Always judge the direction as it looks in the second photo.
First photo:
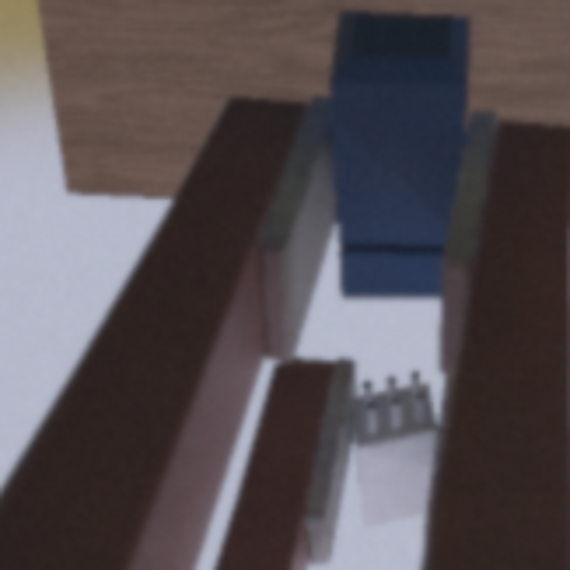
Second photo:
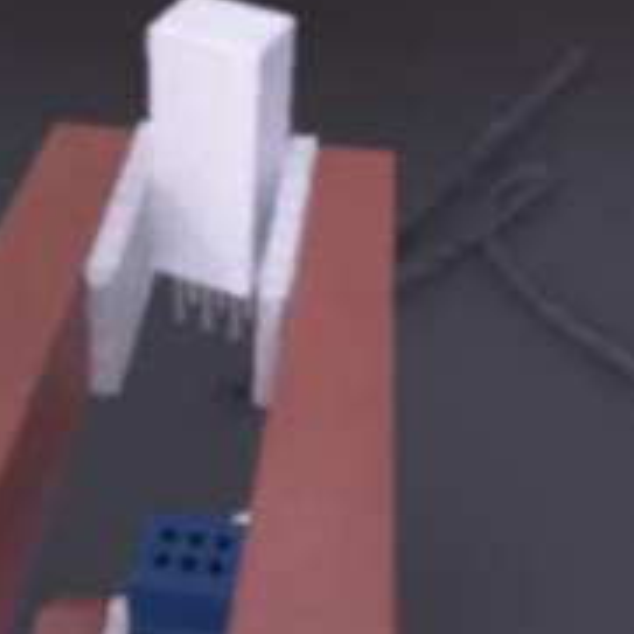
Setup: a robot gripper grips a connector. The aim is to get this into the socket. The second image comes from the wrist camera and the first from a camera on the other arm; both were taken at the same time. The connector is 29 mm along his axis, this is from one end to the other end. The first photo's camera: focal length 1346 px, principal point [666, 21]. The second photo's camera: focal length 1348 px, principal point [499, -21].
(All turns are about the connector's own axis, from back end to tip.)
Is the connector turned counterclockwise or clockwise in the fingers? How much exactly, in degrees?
clockwise, 18°
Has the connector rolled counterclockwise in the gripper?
no
